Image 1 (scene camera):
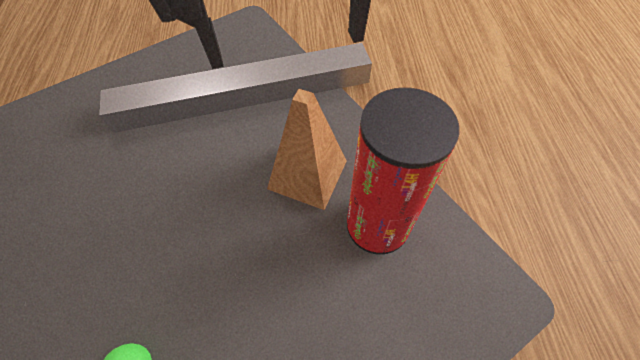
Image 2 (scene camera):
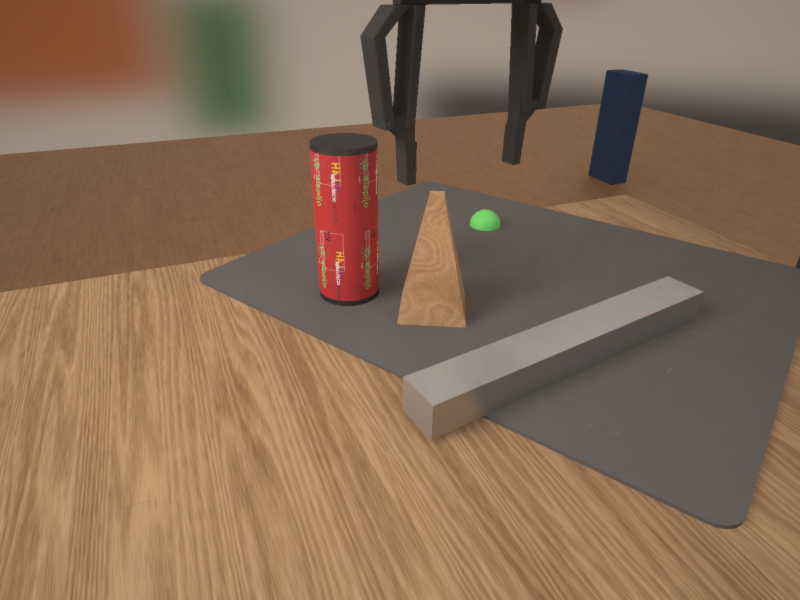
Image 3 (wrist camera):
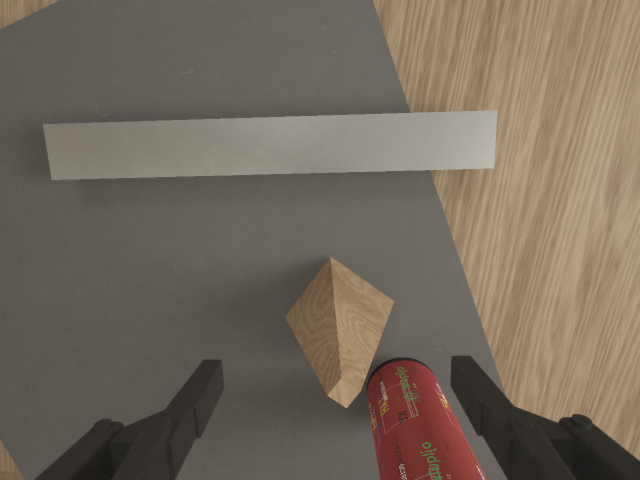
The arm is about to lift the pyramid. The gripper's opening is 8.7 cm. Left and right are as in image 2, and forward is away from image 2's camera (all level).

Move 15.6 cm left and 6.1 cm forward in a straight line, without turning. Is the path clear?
No.
